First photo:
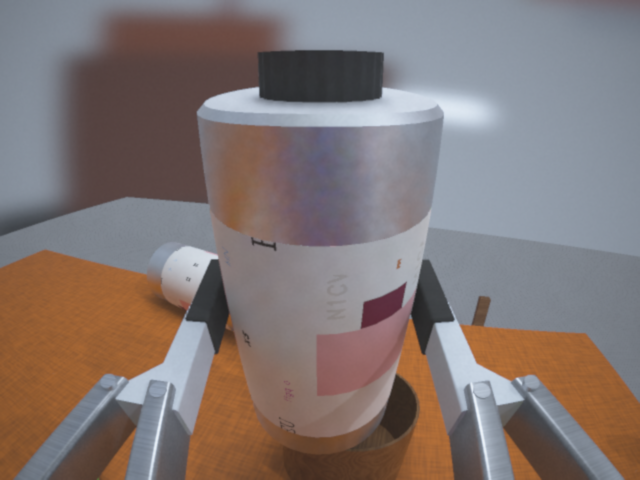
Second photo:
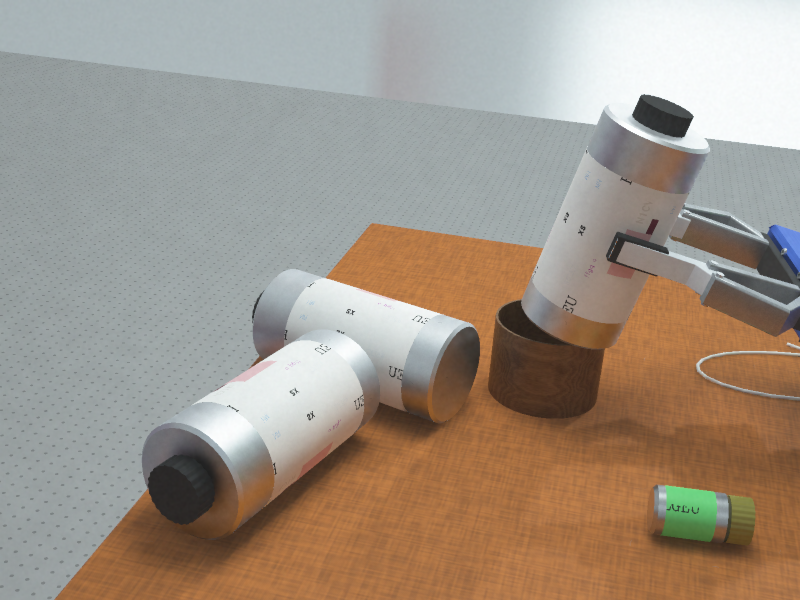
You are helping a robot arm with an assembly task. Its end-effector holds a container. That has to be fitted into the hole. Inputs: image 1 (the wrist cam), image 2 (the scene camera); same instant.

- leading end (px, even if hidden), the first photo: (319, 396)
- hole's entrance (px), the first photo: (352, 398)
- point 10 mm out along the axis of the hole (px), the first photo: (354, 384)
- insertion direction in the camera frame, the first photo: [-0.06, 0.95, 0.29]
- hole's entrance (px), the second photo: (551, 320)
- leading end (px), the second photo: (568, 321)
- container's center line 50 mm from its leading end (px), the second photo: (599, 254)
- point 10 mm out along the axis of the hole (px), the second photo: (553, 306)
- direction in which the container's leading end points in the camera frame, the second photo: [-0.31, 0.84, 0.44]
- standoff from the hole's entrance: 8 mm
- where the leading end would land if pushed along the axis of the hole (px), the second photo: (566, 333)
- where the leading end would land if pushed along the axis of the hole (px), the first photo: (318, 407)

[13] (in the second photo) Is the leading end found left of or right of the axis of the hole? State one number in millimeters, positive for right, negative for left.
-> 11

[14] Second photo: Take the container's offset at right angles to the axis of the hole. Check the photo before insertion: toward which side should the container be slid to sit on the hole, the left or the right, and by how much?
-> The left, 11 mm

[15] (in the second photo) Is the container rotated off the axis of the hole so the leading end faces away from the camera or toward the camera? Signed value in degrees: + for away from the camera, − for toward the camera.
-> 1

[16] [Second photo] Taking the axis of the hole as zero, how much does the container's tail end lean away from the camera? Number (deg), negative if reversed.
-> -1

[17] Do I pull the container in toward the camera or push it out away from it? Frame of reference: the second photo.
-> Push it out away from the camera, 16 mm.

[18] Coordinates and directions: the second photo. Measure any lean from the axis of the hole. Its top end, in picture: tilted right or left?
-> right

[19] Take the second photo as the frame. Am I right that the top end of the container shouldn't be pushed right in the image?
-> Yes
